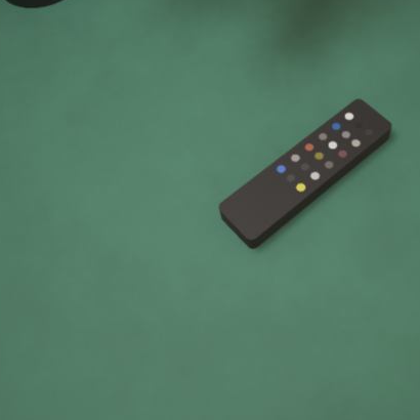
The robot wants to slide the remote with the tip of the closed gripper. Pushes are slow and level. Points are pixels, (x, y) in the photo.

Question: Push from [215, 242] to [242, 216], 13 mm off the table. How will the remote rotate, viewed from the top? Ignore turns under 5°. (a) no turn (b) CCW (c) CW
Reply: a
